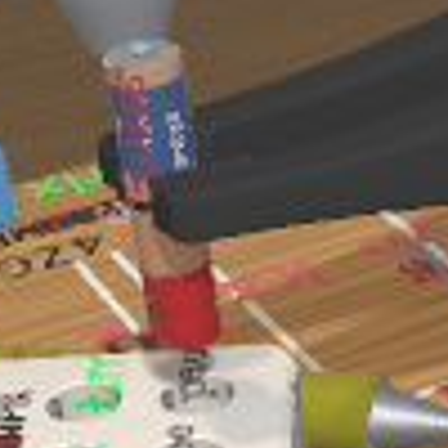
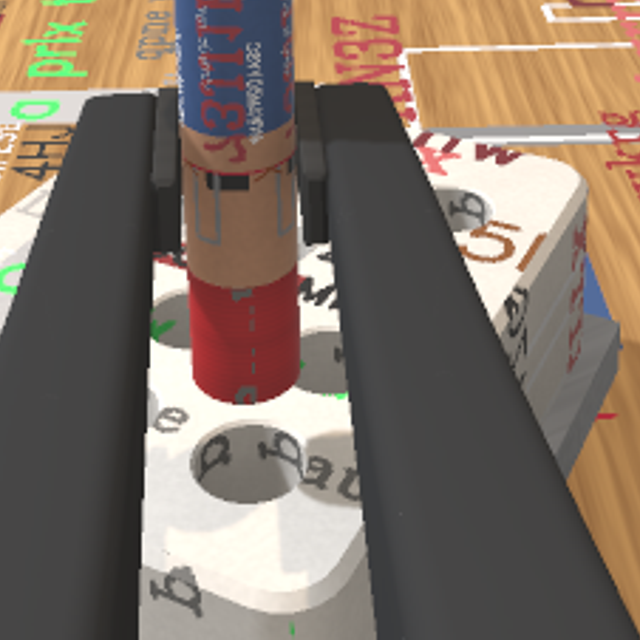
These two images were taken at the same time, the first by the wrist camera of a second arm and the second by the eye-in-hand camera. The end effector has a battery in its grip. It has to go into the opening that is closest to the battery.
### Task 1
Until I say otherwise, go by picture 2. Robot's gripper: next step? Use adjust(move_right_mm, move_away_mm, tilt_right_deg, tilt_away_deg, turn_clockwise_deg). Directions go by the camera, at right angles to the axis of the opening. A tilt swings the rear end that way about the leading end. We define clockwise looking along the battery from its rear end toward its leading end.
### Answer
adjust(0.1, -0.1, 0, 0, 0)
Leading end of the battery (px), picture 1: (187, 336)
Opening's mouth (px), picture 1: (196, 393)
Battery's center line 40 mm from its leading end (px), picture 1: (145, 81)
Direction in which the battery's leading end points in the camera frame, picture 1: [0.09, 0.83, 0.56]
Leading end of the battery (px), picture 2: (246, 372)
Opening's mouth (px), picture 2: (250, 459)
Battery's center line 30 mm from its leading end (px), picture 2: (236, 90)
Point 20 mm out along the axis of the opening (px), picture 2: (244, 283)
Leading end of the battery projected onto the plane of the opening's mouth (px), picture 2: (250, 458)
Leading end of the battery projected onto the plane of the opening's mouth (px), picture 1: (196, 393)
